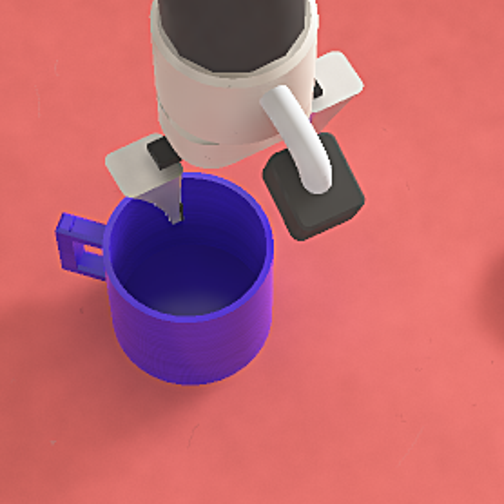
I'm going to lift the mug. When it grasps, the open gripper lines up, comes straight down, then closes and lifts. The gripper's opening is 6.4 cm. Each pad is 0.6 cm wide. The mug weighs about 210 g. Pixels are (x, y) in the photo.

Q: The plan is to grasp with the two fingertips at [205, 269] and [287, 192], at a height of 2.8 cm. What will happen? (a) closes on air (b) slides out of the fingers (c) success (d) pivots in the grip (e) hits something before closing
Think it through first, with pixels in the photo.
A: Way in: clear.
The fingers overlap it by 4.8 cm from their tips.
Width at the pads: 0.3 cm
Once gripped, the pads press on it head-on.
Weight: about 210 g
Center of mass: [180, 283], 4.4 cm horizontally from the middle of where it's gripped
The pads can hold that.
Answer: c
